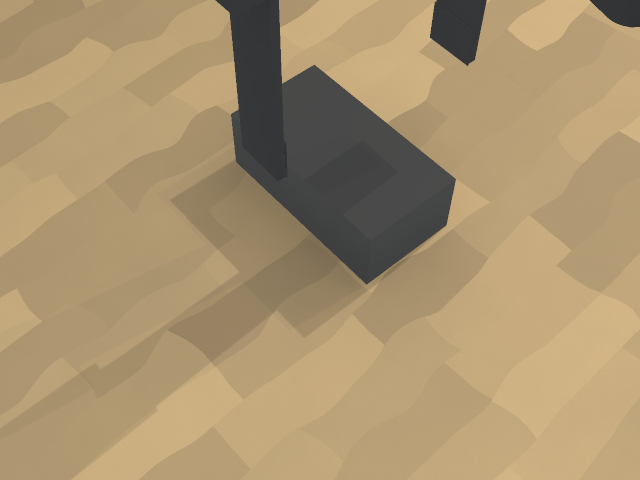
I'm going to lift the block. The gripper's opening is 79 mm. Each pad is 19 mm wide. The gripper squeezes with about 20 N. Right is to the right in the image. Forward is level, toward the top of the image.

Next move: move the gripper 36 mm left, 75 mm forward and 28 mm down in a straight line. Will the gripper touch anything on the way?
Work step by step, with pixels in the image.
Path of the gripper's tip: [363, 102] to [265, 19]
Height above the table: 58 mm to 30 mm
Nothing is in the way.
Answer: No
